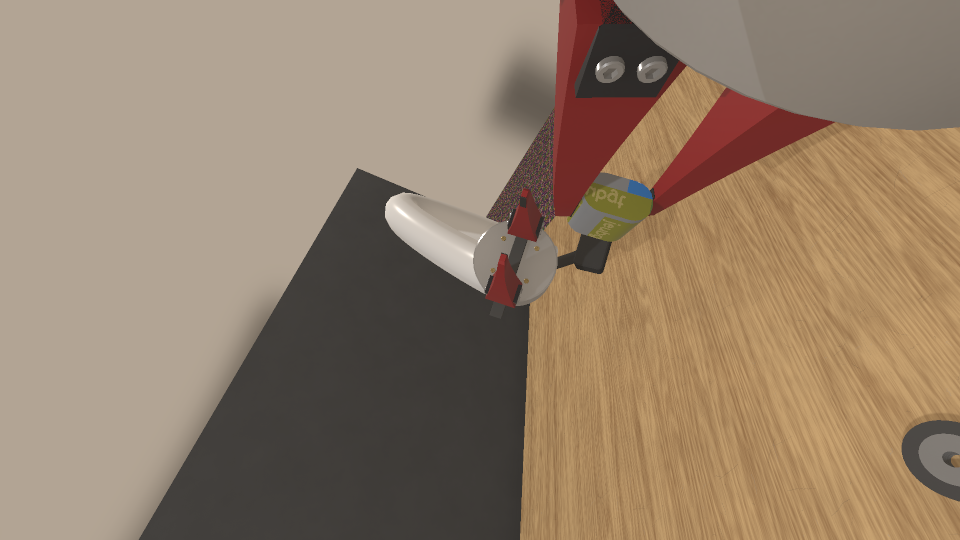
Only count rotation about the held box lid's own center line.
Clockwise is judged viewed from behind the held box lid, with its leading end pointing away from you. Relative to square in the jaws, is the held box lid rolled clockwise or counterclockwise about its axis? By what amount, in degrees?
17° clockwise
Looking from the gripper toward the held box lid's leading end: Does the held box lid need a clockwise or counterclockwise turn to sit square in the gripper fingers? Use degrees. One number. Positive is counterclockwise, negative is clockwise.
17
